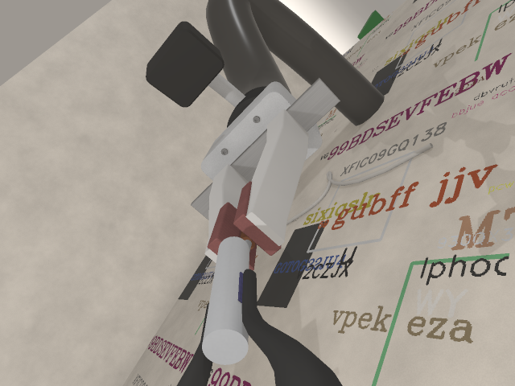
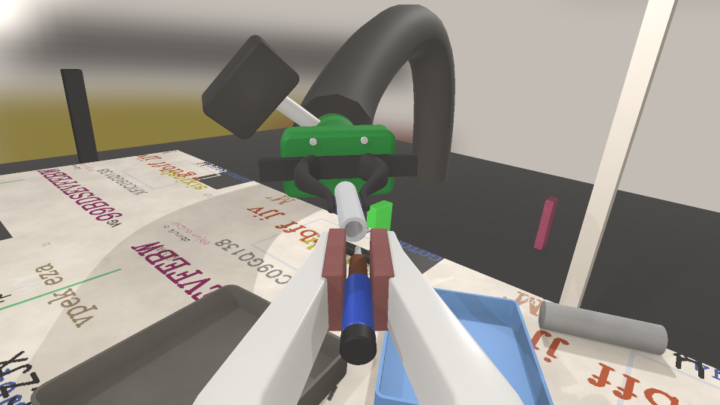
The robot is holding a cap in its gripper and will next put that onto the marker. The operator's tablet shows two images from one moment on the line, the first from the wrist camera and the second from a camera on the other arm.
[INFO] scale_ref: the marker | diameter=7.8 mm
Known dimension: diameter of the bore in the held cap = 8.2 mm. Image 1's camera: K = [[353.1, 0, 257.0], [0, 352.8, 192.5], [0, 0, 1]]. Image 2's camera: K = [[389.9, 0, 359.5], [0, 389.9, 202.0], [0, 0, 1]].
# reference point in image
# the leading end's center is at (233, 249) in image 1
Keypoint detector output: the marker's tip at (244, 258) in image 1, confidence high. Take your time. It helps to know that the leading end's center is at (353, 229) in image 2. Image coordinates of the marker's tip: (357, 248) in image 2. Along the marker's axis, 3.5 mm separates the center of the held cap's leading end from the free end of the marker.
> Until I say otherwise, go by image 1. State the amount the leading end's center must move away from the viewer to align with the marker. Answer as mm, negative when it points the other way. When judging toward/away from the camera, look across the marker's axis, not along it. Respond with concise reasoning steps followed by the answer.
Image 1: leading end at (233, 249), marker at (244, 258)
Image 2: leading end at (353, 229), marker at (357, 248)
Let g be the gap along the axis, d the offset away from image 1's camera, and s the offset to the right in image 1
s ≈ -5.0 mm
In image 1 it looks -2.6 mm out along the axis: 0.59 g + 0.81 d + 0.02 s = -2.6
In image 2 it looks 8.0 mm out along the axis: 0.47 g - 0.5 d - 0.73 s = 8.0
Solving: g = 3.4 mm, d = -5.5 mm
Answer: 5.5
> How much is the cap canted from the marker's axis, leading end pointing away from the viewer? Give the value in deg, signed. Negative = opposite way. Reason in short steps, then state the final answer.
If it were straight, the cap would be seen about 35° from end-on
It's seen about 30° from end-on
Its back end leans 35 - 30 = 5° toward the viewer, so its leading end points away from the viewer
Answer: 5
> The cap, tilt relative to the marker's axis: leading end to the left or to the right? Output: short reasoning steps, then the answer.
Leading end at (233, 249)
50 mm back along its center line: (225, 347)
If it were straight, that would be at (211, 356)
The difference has a component of 12.3 px to the right
At about 3.79 px/mm, that's 12.3 / 3.79 = 3.2 mm
Its back end leans asin(3.2 / 50) = 4° that way, so its leading end points to the left
Answer: left
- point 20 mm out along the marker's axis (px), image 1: (239, 291)
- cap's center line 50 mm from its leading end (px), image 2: (345, 191)
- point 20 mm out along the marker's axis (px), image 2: (357, 228)
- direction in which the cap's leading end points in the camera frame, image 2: [0.11, 0.35, -0.93]
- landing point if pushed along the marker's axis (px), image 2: (353, 233)
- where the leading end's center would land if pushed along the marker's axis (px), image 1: (235, 245)
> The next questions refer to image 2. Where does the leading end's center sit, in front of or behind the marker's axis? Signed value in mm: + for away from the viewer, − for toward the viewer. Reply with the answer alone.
-7.2
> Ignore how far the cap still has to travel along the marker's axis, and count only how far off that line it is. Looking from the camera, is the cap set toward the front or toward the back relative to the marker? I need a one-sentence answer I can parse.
It is set toward the front.
